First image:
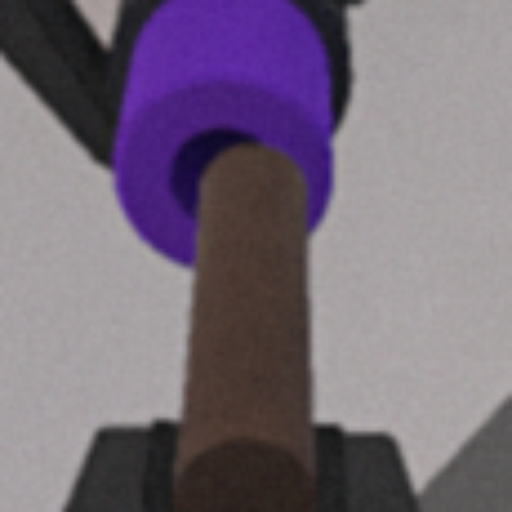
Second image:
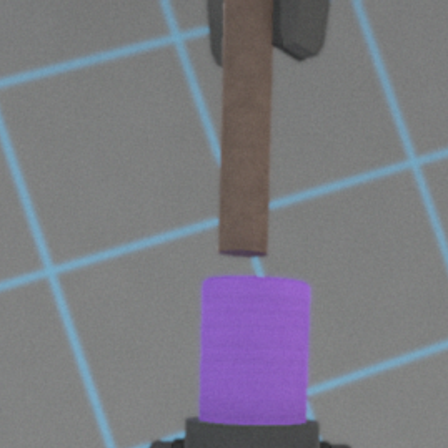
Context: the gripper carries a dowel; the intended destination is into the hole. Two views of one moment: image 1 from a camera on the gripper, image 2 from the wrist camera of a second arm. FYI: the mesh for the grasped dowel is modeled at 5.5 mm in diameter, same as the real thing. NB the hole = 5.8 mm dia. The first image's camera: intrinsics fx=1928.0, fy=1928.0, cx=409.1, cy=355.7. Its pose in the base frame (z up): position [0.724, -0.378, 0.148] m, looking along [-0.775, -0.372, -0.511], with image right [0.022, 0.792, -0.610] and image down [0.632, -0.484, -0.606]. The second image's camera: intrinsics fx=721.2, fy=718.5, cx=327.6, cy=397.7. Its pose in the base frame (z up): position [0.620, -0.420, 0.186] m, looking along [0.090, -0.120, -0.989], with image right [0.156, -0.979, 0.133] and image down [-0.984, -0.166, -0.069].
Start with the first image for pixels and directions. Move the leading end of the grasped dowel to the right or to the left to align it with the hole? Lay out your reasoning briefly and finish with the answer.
Tip at (254, 193), hole at (223, 178)
Gap along the axis ≈ 3.0 mm
Pushed straight in, it lands at (254, 170)
Its miss has a component of 30.4 px to the right
Scale that way ≈ 18.94 px/mm
Offset = 30.4 / 18.94 = 1.6 mm
=> Left
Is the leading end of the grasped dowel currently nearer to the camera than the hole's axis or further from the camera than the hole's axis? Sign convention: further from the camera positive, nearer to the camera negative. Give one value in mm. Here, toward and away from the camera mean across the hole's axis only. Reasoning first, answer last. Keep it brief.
The first image: tip at (254, 193), hole at (223, 178)
The second image: tip at (242, 253), hole at (256, 281)
Let g be the gap along the axis, d the offset away from the first image's camera, and s the offset to the right in the first image
s ≈ 1.6 mm
In the first image it looks 0.6 mm out along the axis: 0.4 g + 0.92 d - 0.02 s = 0.6
In the second image it looks 2.9 mm out along the axis: 0.99 g - 0.08 d - 0.07 s = 2.9
Solving: g = 3.0 mm, d = -0.6 mm
=> -0.6
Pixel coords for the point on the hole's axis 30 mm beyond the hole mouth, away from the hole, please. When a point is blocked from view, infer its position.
(204, 482)
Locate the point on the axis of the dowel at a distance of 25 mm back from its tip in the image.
(246, 445)
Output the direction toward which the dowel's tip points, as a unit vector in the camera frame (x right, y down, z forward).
[-0.06, -0.48, 0.88]
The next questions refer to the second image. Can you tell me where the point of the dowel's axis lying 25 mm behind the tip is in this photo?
(248, 20)
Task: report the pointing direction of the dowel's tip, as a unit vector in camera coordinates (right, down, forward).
[-0.03, 1.00, 0.05]
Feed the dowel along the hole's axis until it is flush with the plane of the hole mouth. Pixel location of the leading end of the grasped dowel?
(242, 281)
